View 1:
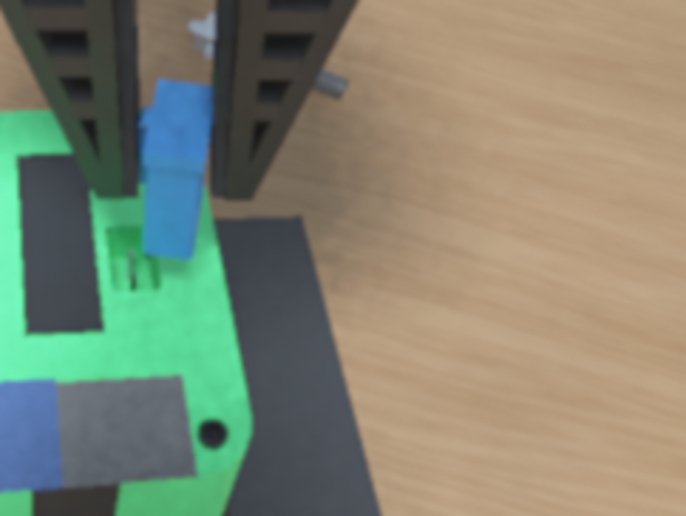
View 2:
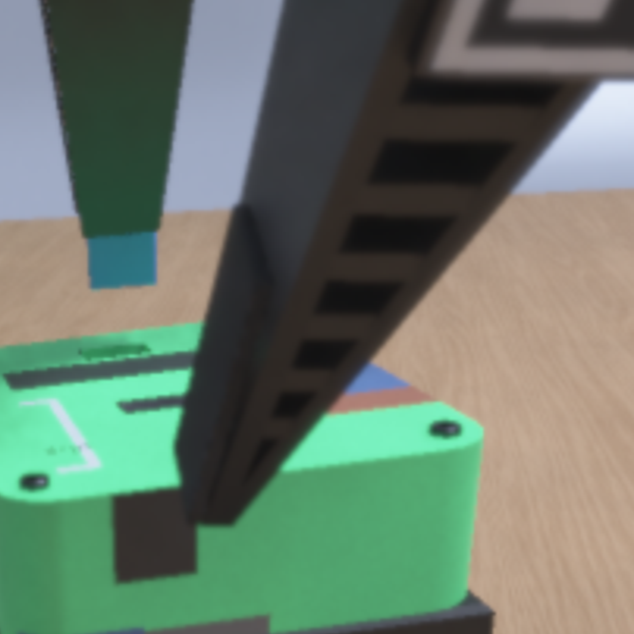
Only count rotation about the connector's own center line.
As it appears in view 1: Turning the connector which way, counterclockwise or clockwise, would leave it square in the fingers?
counterclockwise
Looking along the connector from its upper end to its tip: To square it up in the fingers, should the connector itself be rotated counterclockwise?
yes
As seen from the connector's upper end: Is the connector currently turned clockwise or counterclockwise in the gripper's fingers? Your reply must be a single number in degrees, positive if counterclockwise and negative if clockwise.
-7
